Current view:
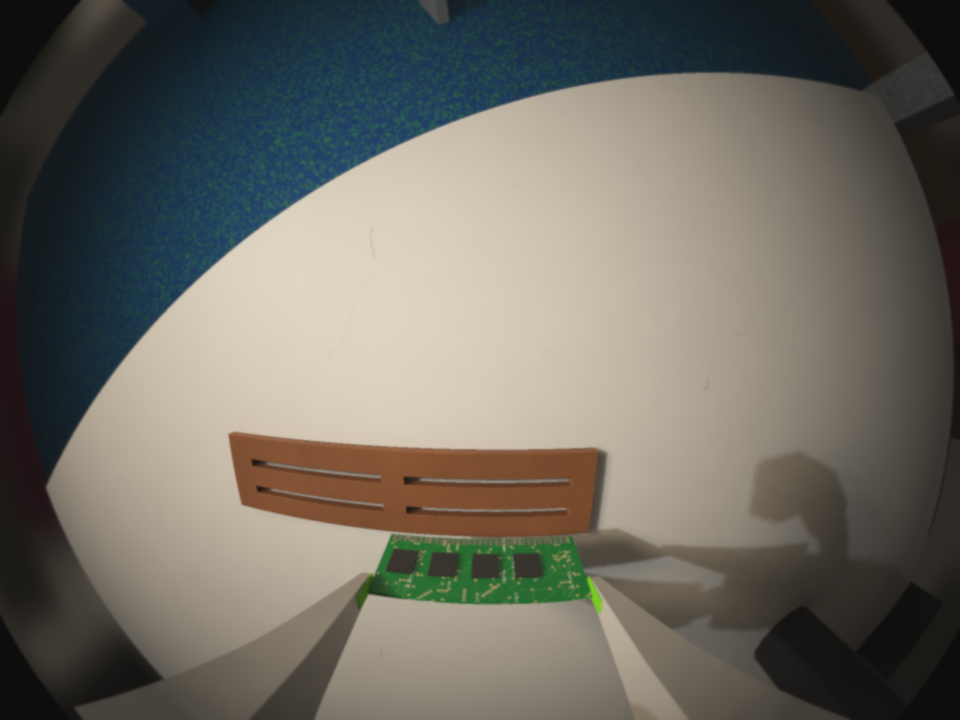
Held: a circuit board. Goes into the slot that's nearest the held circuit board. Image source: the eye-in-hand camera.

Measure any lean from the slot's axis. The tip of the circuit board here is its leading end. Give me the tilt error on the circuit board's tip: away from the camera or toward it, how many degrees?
Toward the camera, 5°
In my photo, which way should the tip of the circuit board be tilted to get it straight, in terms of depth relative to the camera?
Away from the camera
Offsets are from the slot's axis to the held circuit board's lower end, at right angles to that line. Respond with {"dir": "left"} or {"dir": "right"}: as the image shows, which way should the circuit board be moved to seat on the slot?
{"dir": "right"}
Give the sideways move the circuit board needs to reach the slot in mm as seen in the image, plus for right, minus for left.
+2.3 mm
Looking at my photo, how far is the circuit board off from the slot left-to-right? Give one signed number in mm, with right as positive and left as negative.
-2.3 mm
